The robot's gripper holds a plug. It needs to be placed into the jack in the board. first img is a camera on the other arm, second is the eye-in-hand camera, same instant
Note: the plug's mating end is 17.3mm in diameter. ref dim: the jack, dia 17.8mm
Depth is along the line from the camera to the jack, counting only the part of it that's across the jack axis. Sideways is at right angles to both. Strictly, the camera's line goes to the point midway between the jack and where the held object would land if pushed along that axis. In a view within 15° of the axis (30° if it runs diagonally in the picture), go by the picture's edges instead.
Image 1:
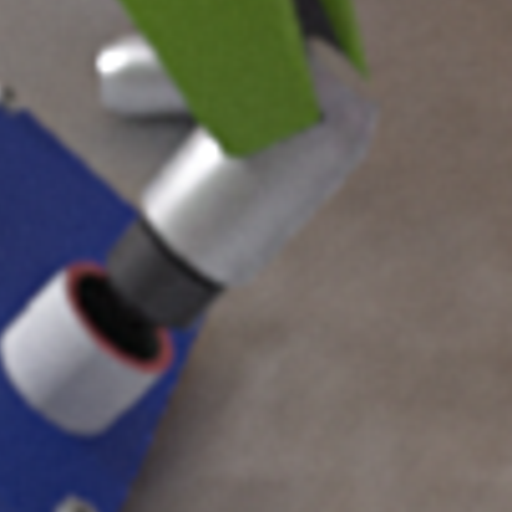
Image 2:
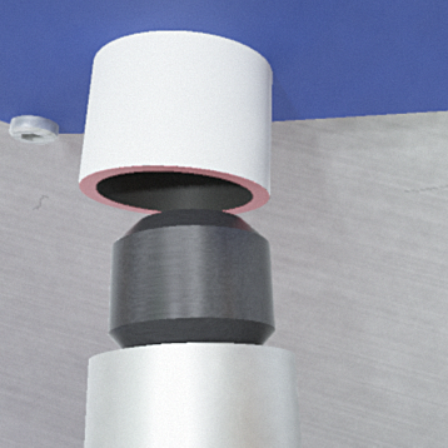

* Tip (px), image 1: (139, 301)
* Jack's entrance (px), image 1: (118, 317)
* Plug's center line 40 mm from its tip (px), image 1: (309, 111)
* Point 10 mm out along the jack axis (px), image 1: (160, 276)
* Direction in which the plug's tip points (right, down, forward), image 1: [-0.64, 0.70, 0.32]
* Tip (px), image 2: (190, 225)
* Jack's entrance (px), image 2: (174, 193)
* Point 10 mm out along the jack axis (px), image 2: (168, 284)
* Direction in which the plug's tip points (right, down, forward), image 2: [-0.03, -0.88, 0.47]
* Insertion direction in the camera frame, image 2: [0.05, -0.91, 0.41]
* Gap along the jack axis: 3.5 mm
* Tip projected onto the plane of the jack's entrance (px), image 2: (192, 195)
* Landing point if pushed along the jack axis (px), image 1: (125, 316)

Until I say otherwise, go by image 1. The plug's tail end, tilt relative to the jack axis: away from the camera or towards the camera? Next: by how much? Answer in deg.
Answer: Away, 5°

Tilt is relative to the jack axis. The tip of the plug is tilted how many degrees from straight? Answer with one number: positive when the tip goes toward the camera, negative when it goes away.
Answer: +5°

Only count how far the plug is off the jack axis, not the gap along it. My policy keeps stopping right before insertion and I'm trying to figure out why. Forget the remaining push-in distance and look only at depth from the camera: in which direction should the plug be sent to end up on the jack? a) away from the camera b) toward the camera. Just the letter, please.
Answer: b

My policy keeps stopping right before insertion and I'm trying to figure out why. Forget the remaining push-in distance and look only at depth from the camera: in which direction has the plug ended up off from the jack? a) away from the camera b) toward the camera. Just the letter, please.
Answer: a

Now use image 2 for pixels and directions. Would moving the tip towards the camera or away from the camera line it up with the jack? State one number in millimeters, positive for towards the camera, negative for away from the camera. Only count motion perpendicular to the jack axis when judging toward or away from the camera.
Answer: +0.1
